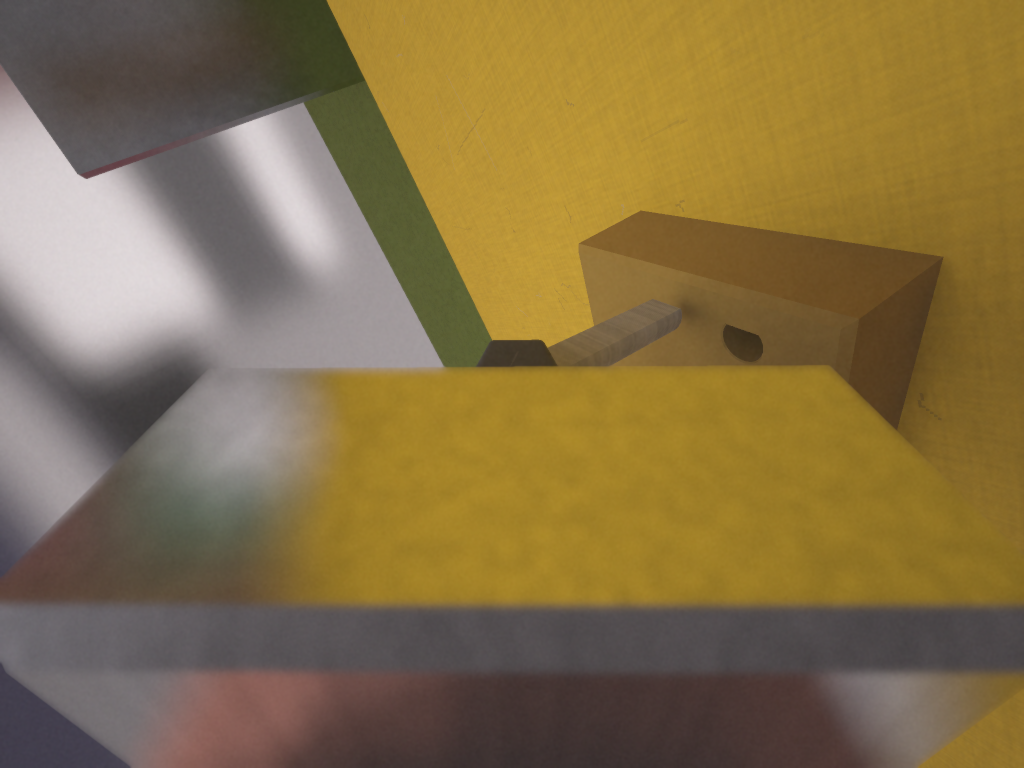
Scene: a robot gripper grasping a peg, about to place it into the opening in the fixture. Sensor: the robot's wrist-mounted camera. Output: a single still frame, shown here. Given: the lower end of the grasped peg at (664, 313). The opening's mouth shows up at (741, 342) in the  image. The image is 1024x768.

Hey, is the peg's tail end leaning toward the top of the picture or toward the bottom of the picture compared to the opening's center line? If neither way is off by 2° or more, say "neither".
neither

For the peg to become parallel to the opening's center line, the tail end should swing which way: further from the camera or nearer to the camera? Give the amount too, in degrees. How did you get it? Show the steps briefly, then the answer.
If it were straight, the peg would be seen about 55° from end-on
It's seen about 36° from end-on
Its tail end leans 55 - 36 = 19° nearer to the camera, so its tip points further from the camera
Answer: Further, 19°

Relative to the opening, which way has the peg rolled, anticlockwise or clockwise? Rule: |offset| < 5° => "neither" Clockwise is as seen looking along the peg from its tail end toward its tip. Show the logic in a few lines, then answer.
Across its tip, its midline runs from (661, 327) to (667, 299)
Matched to the opening, that would run from (663, 327) to (665, 299)
So it's rolled about 8° clockwise
Answer: Clockwise

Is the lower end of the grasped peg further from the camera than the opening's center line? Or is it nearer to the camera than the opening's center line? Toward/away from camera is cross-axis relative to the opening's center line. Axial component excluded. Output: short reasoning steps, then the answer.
Tip at (664, 313), opening at (741, 342)
Gap along the axis ≈ 8.1 mm
Pushed straight in, it lands at (688, 298)
Its miss has a component of 17.1 px further from the camera
Scale that way ≈ 2.88 px/mm
Offset = 17.1 / 2.88 = 5.9 mm
Answer: Further
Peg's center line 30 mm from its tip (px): (583, 354)
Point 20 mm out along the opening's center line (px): (678, 385)
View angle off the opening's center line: 50°
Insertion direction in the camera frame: [0.82, -0.50, 0.27]
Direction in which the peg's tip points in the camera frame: [0.74, -0.37, 0.57]
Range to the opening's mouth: 12.1 cm
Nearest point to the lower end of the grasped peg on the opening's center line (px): (716, 359)
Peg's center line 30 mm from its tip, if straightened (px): (566, 374)
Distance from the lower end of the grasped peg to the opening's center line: 16.6 mm
